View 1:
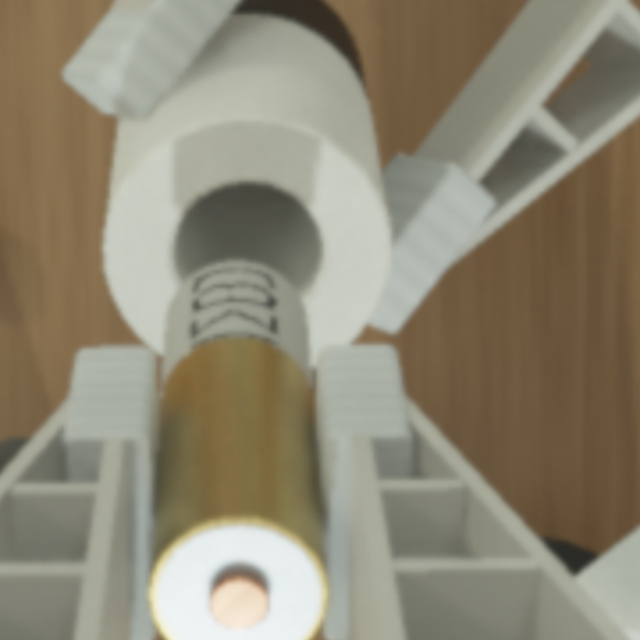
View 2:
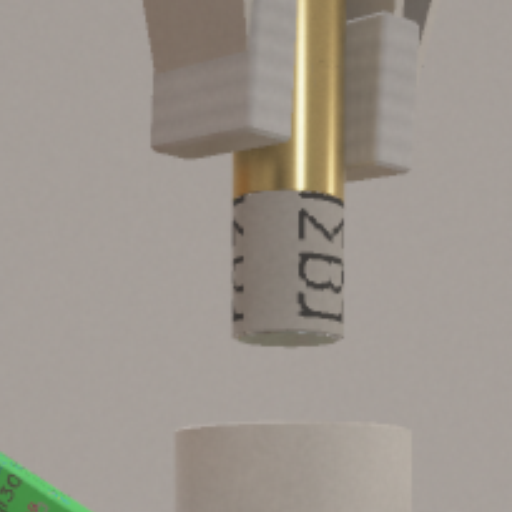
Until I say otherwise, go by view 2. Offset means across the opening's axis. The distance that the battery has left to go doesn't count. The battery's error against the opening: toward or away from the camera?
Away
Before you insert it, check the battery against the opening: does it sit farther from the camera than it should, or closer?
Farther
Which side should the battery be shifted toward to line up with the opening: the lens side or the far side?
the lens side
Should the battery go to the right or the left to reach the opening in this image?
The right
